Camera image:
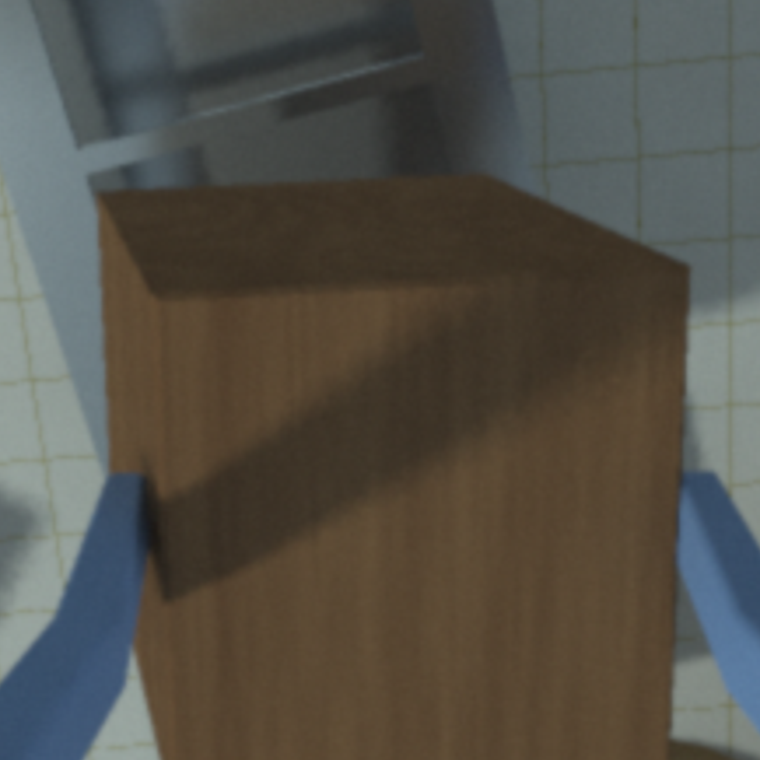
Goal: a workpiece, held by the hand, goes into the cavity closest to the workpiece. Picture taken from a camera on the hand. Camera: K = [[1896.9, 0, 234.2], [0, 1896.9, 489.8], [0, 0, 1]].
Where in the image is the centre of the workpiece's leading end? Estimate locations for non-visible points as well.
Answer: (296, 373)

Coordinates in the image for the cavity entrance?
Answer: (301, 294)

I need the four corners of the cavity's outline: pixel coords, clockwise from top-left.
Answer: (85, 174), (430, 81), (508, 408), (184, 487)

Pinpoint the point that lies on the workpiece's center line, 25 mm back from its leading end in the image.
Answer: (329, 417)

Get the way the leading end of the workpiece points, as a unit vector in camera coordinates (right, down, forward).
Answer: [-0.14, -0.28, 0.95]

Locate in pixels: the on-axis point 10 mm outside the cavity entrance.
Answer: (300, 314)

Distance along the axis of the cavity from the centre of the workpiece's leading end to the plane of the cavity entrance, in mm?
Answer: 36 mm

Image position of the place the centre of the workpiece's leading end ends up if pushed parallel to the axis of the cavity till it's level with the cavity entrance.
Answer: (299, 293)

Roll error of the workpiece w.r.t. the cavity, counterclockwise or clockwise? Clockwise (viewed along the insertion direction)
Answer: Clockwise

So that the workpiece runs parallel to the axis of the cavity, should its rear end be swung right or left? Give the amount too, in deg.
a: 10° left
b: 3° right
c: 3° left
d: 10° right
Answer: a

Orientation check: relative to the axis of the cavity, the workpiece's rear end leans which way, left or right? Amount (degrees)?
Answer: 10° right

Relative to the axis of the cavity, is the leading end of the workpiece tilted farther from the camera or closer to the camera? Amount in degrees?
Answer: 8° farther

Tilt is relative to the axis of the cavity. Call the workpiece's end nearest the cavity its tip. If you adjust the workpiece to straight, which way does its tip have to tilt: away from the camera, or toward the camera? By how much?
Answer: Toward the camera, 8 degrees
